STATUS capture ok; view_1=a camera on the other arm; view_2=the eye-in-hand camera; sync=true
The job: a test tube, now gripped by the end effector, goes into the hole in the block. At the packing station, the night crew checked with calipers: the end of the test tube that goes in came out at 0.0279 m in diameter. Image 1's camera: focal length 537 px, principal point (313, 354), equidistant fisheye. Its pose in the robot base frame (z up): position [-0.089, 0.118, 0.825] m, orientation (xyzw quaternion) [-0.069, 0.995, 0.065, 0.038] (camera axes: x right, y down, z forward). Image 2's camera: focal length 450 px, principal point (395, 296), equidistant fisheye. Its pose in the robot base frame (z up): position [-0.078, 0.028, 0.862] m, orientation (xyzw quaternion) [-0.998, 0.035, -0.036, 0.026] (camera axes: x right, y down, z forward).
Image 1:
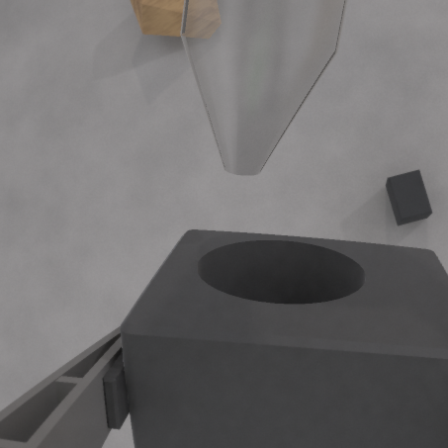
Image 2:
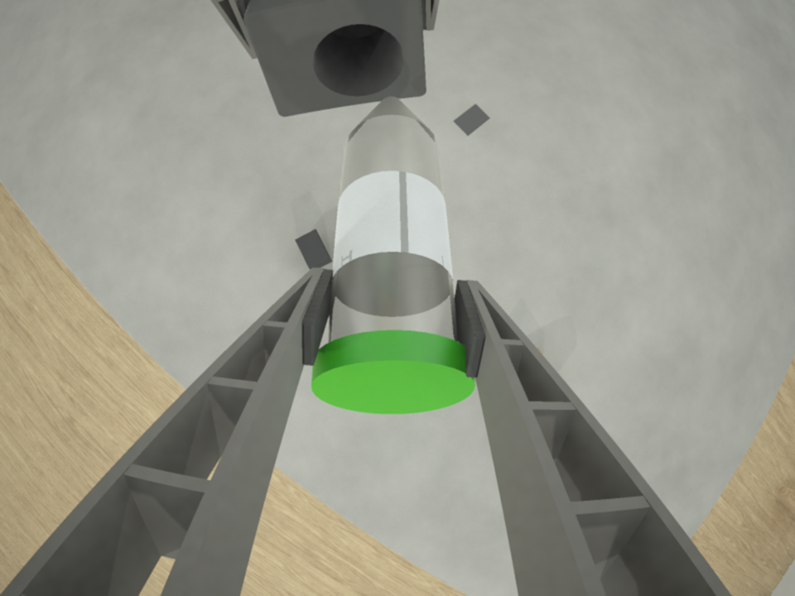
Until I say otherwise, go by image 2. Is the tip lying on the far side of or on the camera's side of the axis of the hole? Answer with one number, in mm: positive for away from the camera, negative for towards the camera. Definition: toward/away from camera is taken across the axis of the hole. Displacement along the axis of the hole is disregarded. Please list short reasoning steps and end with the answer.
Image 2: tip at (391, 104), hole at (358, 62)
Image 1: tip at (242, 169), hole at (281, 267)
Let g be the gap along the axis, d the offset away from image 2's camera, and s the offset to the right in image 2
s ≈ 9.5 mm
In image 2 it looks 15.4 mm out along the axis: 0.56 g + 0.83 d - 0.04 s = 15.4
In image 1 it looks 18.4 mm out along the axis: 0.93 g + 0.37 d + 0.03 s = 18.4
Solving: g = 16.3 mm, d = 8.0 mm
Final answer: 8.0
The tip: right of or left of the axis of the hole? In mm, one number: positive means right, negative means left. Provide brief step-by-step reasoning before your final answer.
Tip at (391, 104), hole at (358, 62)
Gap along the axis ≈ 16.3 mm
Pushed straight in, it lands at (387, 76)
Its miss has a component of 26.9 px right
Scale that way ≈ 2.84 px/mm
Offset = 26.9 / 2.84 = 9.5 mm
Final answer: 9.5
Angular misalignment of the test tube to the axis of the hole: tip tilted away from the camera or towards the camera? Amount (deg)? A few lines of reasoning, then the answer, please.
Tip at (391, 104)
50 mm back along its center line: (391, 215)
If it were straight, that would be at (407, 225)
The difference has a component of 10.5 px towards the camera
At about 2.18 px/mm, that's 10.5 / 2.18 = 4.8 mm
Its rear end leans asin(4.8 / 50) = 6° that way, so its tip points away from the camera
Final answer: 6° away
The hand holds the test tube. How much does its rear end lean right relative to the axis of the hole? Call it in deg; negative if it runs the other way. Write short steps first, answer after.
Tip at (391, 104)
50 mm back along its center line: (391, 215)
If it were straight, that would be at (407, 225)
The difference has a component of 15.0 px left
At about 3.8 px/mm, that's 15.0 / 3.8 = 3.9 mm
Its rear end leans asin(3.9 / 50) = 4° that way, so its tip points right
Final answer: -4
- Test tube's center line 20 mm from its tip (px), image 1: (255, 67)
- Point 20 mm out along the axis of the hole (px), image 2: (360, 96)
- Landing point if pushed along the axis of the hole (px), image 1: (238, 249)
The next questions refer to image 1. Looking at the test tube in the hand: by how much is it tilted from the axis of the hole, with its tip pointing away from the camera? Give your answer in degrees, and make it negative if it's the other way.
6
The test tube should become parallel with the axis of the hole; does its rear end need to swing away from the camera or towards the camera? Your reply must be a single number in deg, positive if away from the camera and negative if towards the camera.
6
